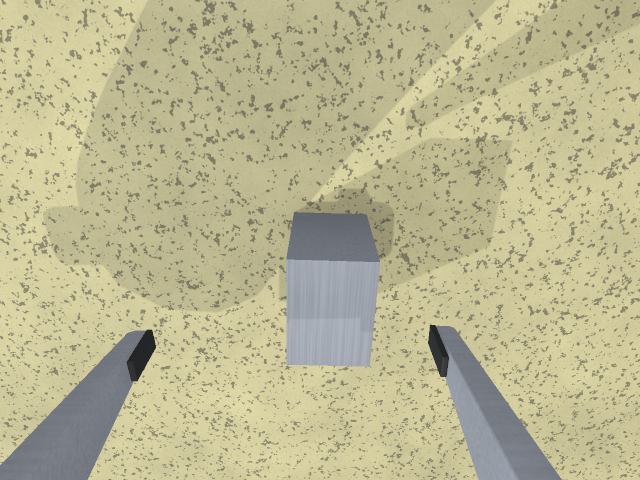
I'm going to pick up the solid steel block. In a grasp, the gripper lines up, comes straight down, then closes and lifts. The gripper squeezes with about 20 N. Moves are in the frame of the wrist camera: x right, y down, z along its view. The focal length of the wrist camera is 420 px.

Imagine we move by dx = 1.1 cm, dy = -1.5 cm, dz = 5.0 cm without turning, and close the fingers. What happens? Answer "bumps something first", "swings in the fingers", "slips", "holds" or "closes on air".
holds
